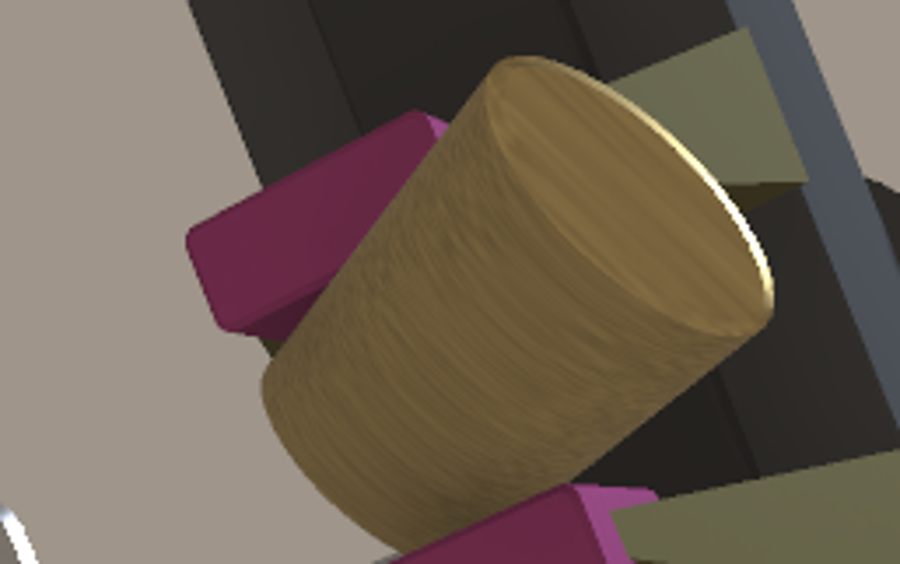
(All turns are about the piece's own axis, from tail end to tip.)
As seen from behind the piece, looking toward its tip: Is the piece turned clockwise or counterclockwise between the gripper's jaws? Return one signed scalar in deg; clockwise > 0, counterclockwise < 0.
26.1
